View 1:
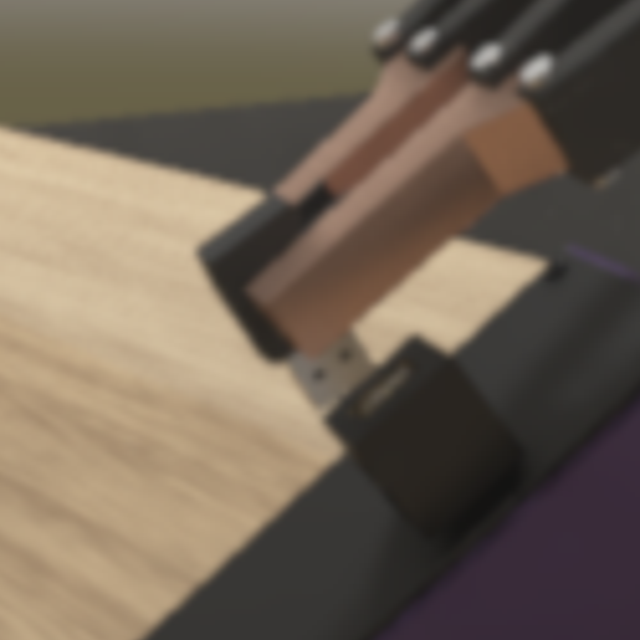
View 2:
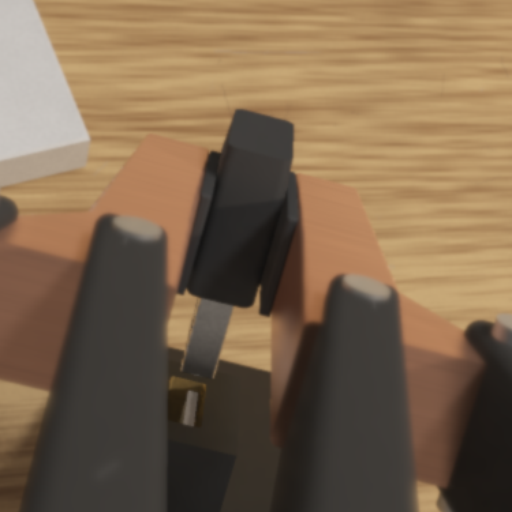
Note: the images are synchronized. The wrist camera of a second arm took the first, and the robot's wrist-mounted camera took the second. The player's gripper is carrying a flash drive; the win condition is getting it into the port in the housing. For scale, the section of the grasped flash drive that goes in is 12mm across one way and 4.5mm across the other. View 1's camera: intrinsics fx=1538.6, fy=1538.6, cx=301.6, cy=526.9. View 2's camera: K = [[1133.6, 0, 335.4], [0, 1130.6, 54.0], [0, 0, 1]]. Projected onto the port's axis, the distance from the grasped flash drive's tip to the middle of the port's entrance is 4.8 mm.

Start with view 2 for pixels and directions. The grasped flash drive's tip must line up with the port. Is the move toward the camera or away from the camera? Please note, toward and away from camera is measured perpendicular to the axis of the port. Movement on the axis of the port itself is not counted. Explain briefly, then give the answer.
View 2: leading end at (200, 353), port at (185, 401)
View 1: leading end at (343, 387), port at (383, 387)
Let g be the gap along the axis, d the offset away from view 2's camera, and s the offset to the right in view 2
s ≈ 0.2 mm
In view 2 it looks 6.5 mm out along the axis: 0.9 g + 0.44 d = 6.5
In view 1 it looks -5.0 mm across the axis (right is positive): -1.0 d - 0.07 s = -5.0
Solving: g = 4.8 mm, d = 5.0 mm
Answer: toward
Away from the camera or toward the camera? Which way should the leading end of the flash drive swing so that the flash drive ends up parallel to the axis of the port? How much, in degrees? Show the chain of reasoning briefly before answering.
If it were straight, the flash drive would be seen about 66° from end-on
It's seen about 60° from end-on
Its back end leans 66 - 60 = 6° toward the camera, so its leading end points away from the camera
Answer: toward, 6 deg
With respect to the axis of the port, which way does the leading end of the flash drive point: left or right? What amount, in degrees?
0 deg
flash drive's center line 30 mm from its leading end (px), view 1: (249, 240)
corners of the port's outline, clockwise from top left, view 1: (349, 409), (405, 357), (418, 366), (361, 418)
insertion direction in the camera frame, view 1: [0.58, 0.63, 0.52]
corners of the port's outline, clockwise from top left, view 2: (171, 375), (206, 384), (201, 428), (163, 419)
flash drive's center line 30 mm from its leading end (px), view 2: (257, 151)
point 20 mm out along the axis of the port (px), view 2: (226, 260)
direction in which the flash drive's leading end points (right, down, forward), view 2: [-0.27, 0.93, 0.24]
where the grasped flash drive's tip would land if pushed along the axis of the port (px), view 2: (191, 385)
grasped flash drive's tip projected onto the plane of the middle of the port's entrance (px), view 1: (360, 407)
